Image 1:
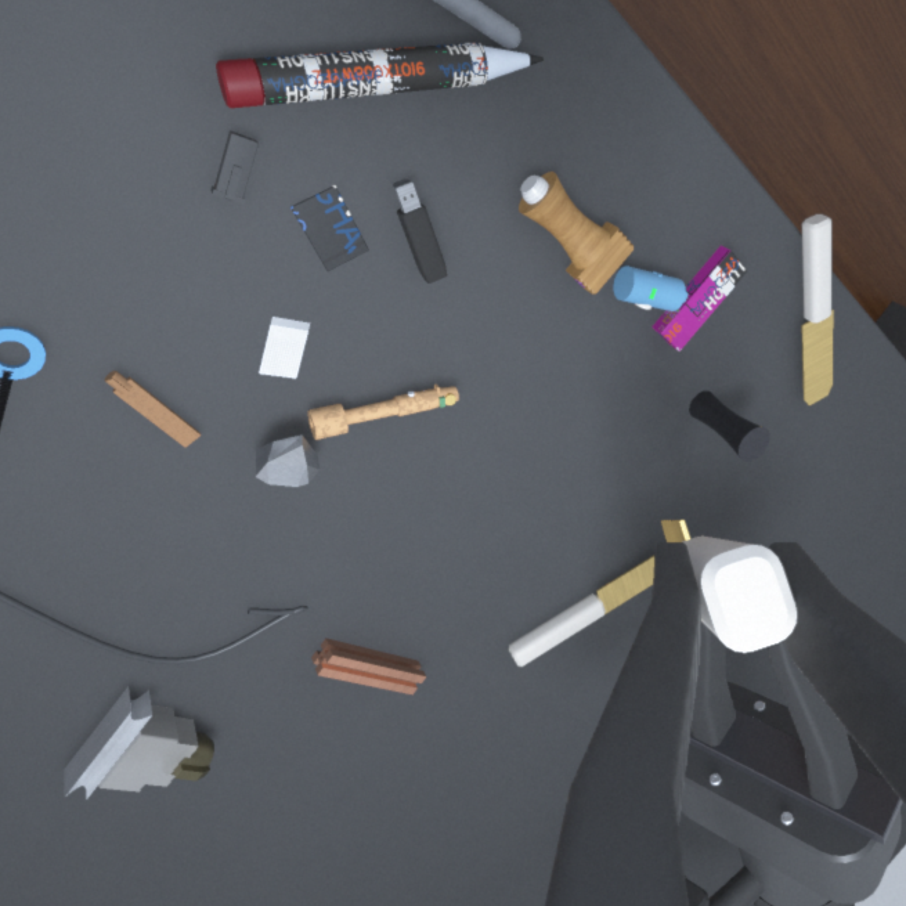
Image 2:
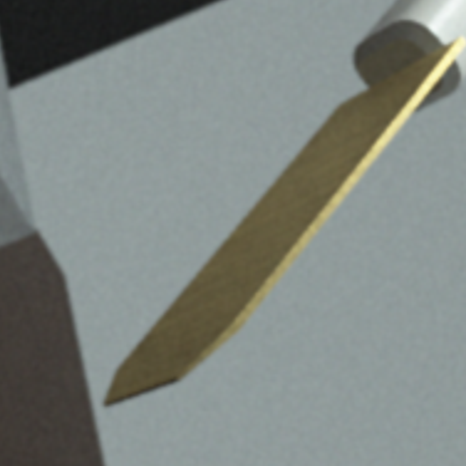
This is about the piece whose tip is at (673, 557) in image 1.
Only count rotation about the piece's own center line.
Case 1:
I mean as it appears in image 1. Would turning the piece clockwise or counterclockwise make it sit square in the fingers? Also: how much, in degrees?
Clockwise, 18°
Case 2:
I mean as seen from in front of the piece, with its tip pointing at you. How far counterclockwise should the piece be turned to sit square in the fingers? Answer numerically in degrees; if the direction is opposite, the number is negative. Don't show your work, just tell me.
18
